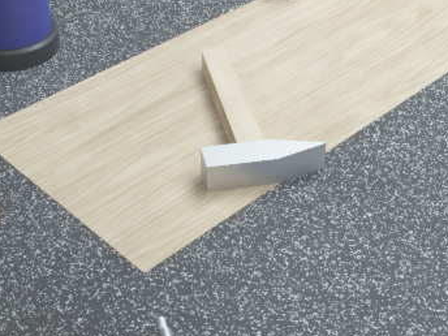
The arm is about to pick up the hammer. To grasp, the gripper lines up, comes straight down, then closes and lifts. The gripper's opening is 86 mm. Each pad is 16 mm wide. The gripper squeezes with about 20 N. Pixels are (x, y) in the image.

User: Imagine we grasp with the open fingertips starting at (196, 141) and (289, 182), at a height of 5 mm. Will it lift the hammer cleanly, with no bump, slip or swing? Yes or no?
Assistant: Yes
